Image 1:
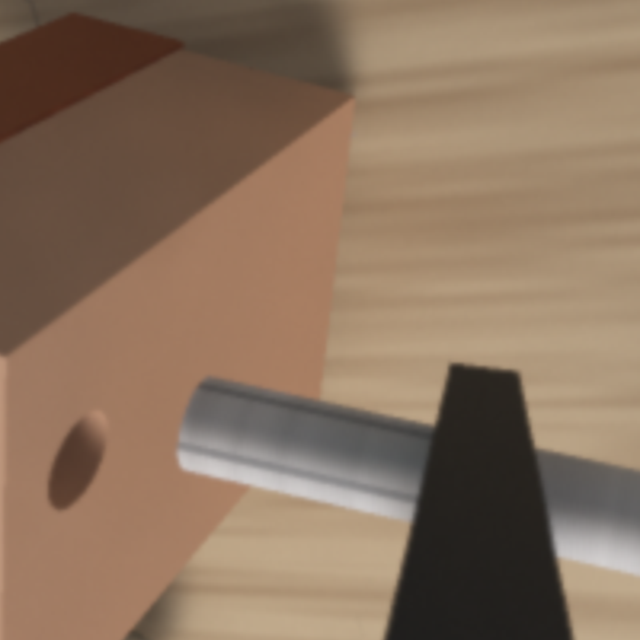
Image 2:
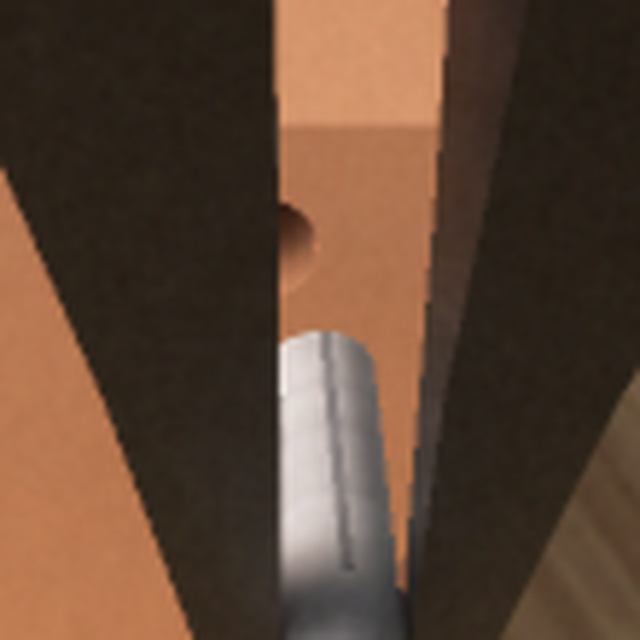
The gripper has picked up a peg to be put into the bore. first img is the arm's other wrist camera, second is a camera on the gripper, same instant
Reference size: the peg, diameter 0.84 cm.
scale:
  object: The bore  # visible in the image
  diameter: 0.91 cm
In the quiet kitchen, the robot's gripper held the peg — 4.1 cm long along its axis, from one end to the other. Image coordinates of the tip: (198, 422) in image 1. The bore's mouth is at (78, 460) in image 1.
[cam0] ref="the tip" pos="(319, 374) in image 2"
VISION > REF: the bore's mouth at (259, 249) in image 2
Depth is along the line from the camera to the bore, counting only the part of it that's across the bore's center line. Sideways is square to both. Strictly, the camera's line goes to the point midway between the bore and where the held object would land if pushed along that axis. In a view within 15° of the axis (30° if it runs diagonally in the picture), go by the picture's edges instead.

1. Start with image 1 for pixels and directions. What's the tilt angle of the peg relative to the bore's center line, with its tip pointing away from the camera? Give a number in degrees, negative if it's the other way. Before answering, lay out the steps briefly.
If it were straight, the peg would be seen about 68° from end-on
It's seen about 70° from end-on
Its rear end leans 70 - 68 = 2° farther from the camera, so its tip points closer to the camera
Answer: -2

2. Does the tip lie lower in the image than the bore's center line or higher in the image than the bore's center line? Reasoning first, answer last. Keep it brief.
Tip at (198, 422), bore at (78, 460)
Gap along the axis ≈ 9.2 mm
Pushed straight in, it lands at (110, 392)
Its miss has a component of 74.8 px up in the image
Scale that way ≈ 11.58 px/mm
Offset = 74.8 / 11.58 = 6.5 mm
Answer: Higher

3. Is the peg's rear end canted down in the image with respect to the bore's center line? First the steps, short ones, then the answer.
Tip at (198, 422)
30 mm back along its center line: (521, 495)
If it were straight, that would be at (511, 528)
The difference has a component of 35.3 px up in the image
At about 12.1 px/mm, that's 35.3 / 12.1 = 2.9 mm
Its rear end leans asin(2.9 / 30) = 6° that way, so its tip points down in the image
Answer: No
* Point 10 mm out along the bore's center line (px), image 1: (176, 495)
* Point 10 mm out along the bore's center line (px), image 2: (259, 330)
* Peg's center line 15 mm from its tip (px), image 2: (333, 521)
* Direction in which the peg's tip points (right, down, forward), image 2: [-0.07, -0.83, 0.55]
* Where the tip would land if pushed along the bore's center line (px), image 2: (317, 299)

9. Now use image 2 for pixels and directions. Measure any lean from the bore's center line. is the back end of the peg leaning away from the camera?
yes

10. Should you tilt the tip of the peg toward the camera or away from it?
away
